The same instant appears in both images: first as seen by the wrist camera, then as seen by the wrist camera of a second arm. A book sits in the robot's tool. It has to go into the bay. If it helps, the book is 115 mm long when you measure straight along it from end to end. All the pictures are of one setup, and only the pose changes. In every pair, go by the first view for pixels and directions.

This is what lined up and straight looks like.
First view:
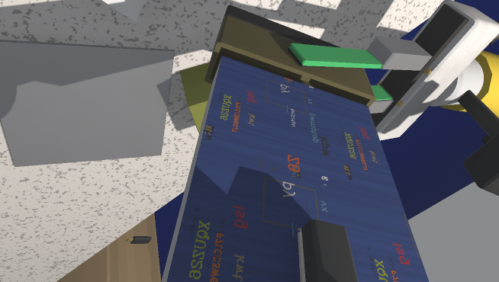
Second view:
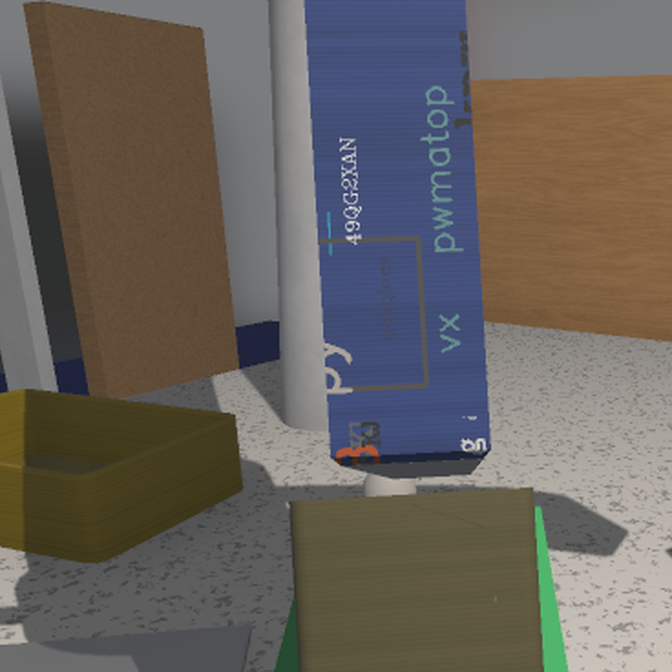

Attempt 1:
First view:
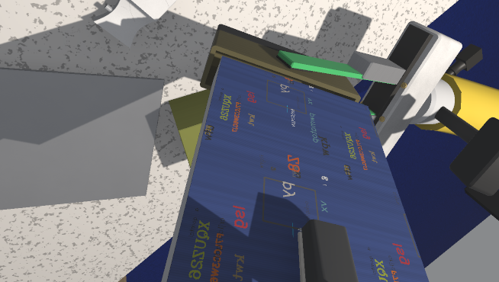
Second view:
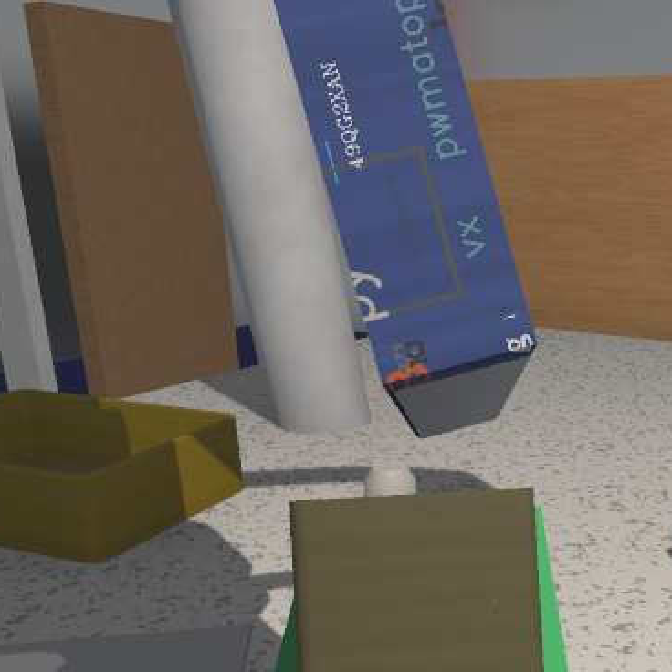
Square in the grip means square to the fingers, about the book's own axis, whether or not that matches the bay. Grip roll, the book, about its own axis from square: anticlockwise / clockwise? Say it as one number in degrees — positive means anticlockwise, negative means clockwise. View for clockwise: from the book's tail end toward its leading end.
0

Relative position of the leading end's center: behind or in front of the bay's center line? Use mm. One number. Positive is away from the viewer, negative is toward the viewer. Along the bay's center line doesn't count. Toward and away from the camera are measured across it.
-4

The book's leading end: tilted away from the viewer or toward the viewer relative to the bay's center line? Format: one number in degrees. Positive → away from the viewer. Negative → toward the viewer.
-10

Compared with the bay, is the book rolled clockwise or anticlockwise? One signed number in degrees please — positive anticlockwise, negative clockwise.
0

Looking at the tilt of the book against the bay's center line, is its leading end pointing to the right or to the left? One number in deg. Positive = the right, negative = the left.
7

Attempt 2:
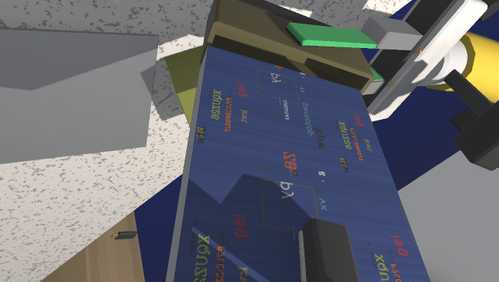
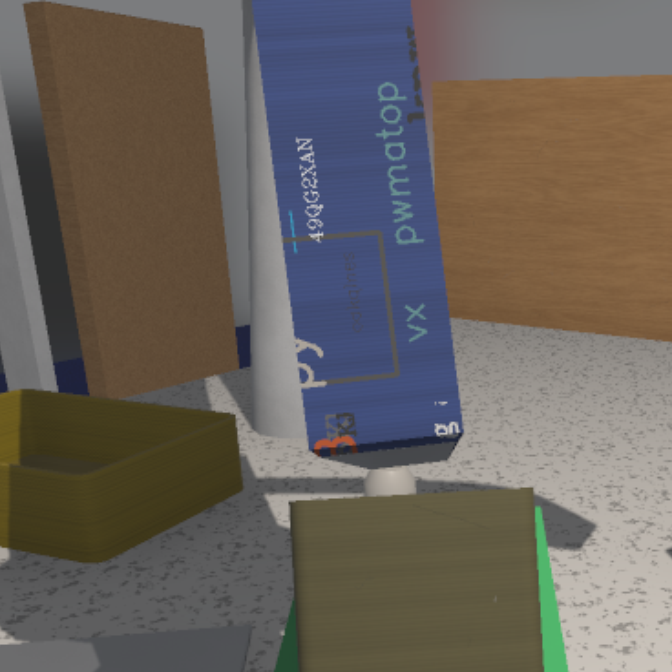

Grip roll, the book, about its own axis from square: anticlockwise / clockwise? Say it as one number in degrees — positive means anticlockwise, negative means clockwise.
0

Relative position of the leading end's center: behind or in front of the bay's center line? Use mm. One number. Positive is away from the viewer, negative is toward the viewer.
1

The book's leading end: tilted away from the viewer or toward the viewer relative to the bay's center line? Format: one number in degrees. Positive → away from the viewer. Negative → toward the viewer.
-4

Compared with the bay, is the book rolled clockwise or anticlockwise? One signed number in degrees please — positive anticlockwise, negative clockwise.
1

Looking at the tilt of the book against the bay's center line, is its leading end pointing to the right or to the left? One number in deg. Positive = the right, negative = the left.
1

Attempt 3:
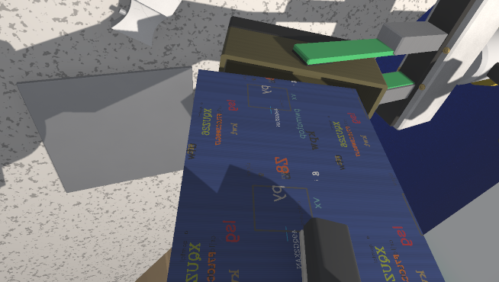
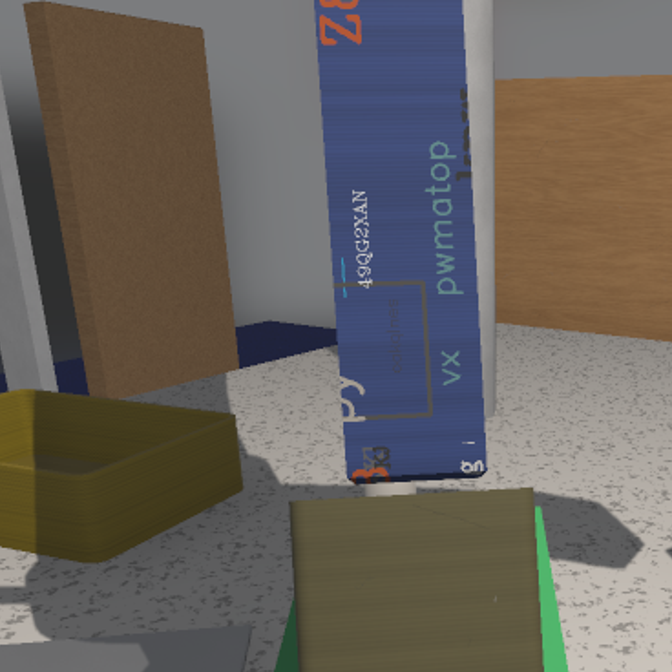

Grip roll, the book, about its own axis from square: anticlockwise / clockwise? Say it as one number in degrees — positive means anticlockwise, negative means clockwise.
10

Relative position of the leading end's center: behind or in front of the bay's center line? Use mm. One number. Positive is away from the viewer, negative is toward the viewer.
-4

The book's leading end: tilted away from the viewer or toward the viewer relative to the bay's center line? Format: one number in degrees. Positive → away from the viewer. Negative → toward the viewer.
-2

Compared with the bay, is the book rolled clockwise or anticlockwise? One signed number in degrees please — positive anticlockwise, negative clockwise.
0

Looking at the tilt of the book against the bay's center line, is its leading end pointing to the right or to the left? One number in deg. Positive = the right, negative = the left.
-5

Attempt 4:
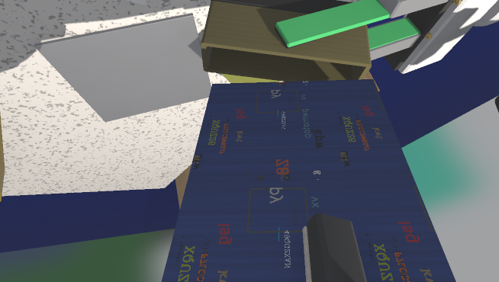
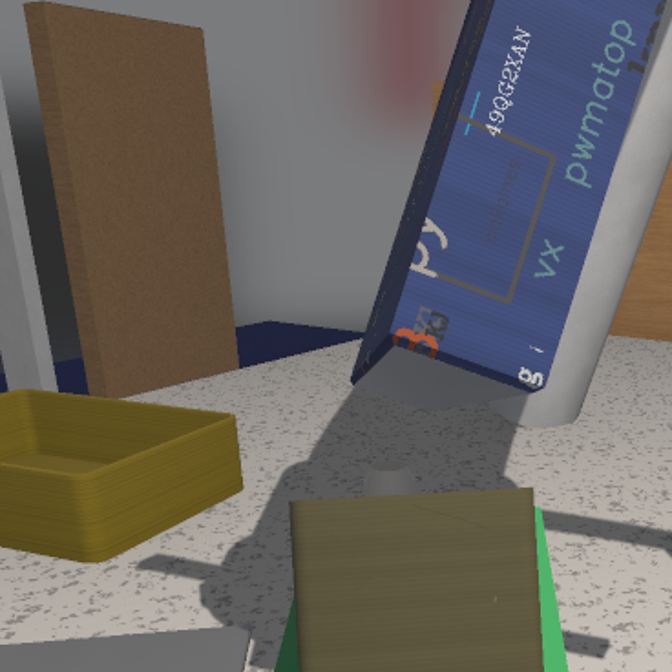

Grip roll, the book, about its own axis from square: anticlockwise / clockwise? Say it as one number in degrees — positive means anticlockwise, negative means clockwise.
25

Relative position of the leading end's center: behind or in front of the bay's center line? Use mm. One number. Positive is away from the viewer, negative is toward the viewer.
1

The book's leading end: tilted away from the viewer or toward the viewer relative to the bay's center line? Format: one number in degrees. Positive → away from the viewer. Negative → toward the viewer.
20

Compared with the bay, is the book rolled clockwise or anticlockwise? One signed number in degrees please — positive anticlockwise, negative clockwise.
10

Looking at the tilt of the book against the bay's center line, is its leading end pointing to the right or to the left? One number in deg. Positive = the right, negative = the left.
-4
